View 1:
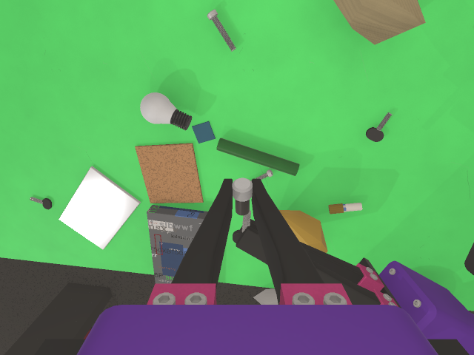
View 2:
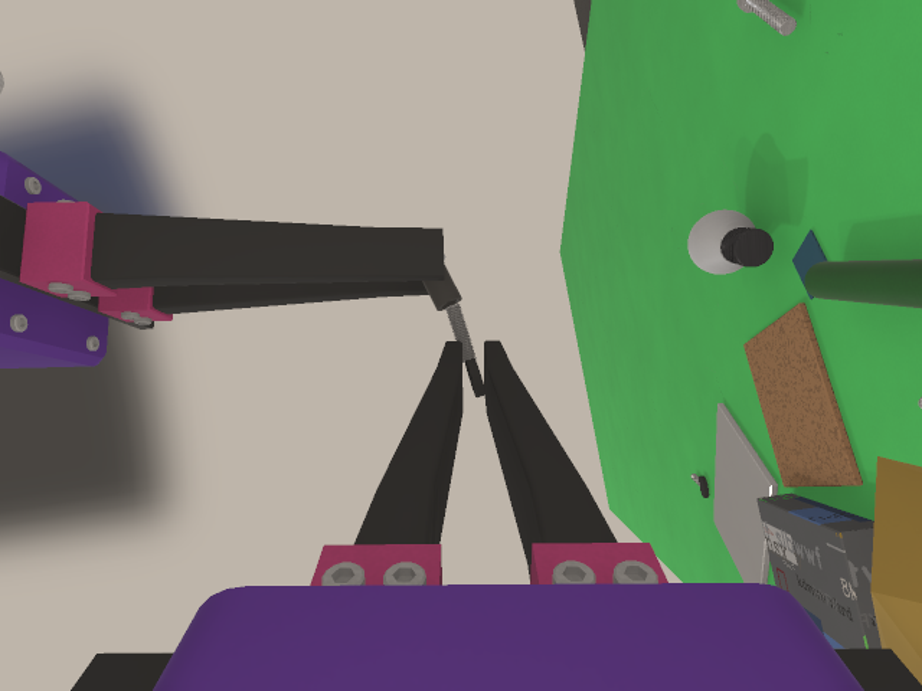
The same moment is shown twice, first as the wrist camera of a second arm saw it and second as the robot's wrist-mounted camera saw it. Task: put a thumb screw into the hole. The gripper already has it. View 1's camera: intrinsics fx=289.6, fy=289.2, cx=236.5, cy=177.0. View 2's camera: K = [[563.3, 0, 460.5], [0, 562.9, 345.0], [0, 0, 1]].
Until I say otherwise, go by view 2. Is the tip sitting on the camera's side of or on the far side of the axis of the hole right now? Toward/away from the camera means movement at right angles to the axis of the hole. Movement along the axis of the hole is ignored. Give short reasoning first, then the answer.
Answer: View 2: tip at (452, 306), hole at (449, 304)
View 1: tip at (247, 211), hole at (242, 210)
Let g be the gap along the axis, d the offset away from view 2's camera, and s the offset to the right in view 2
s ≈ 0.5 mm
In view 2 it looks 1.0 mm out along the axis: 0.97 g + 0.22 d = 1.0
In view 1 it looks 3.2 mm across the axis (right is positive): -0.99 d + 0.11 s = 3.2
Solving: g = 1.8 mm, d = -3.2 mm
=> camera's side

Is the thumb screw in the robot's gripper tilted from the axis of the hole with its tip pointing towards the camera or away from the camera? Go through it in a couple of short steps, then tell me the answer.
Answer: If it were straight, the thumb screw would be seen about 77° from end-on
It's seen about 80° from end-on
Its rear end leans 80 - 77 = 3° away from the camera, so its tip points towards the camera
=> towards

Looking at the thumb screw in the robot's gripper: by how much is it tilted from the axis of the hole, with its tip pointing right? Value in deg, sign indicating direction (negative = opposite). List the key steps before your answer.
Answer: Tip at (452, 306)
20 mm back along its center line: (471, 366)
If it were straight, that would be at (481, 362)
The difference has a component of 10.7 px left
At about 3.21 px/mm, that's 10.7 / 3.21 = 3.3 mm
Its rear end leans asin(3.3 / 20) = 9° that way, so its tip points right
=> +9
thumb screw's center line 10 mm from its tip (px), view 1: (246, 222)
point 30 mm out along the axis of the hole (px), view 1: (242, 237)
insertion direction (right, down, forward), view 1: [-0.01, -0.72, -0.69]
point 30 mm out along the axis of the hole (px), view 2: (492, 387)
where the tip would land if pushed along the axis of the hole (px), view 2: (450, 301)
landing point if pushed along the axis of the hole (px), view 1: (247, 209)
